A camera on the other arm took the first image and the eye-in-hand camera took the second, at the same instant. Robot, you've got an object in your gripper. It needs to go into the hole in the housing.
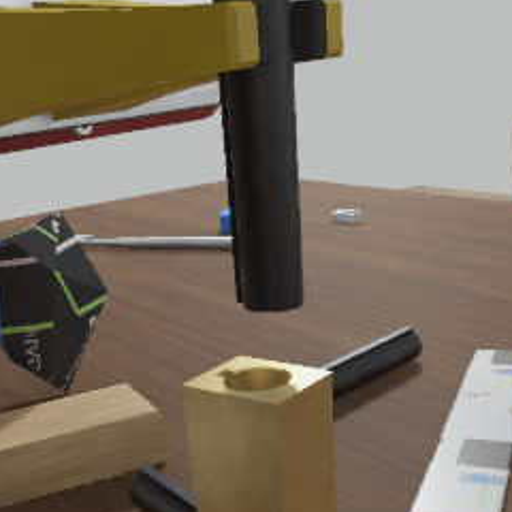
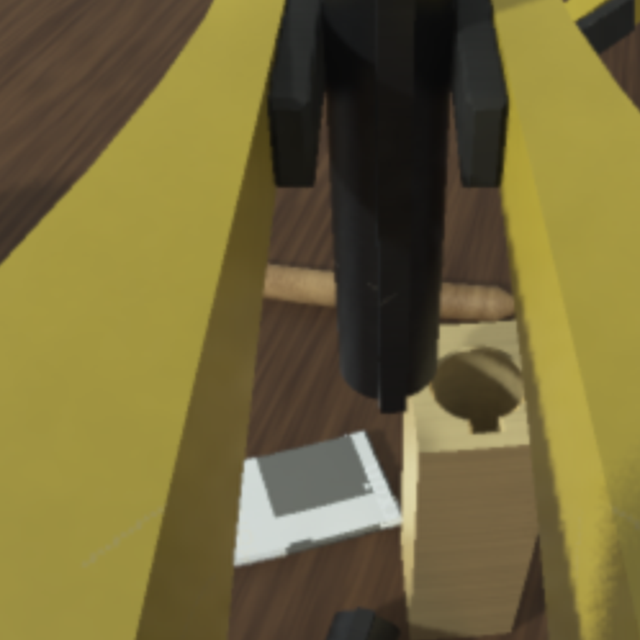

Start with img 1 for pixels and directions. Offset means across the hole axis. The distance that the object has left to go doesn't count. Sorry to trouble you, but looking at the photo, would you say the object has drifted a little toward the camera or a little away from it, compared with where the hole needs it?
away
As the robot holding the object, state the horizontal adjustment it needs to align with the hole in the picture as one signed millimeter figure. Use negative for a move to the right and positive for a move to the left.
+3.0 mm
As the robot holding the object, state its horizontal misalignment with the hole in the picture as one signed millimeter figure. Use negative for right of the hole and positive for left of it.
-3.0 mm
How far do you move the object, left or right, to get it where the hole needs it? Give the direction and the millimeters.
3.0 mm left
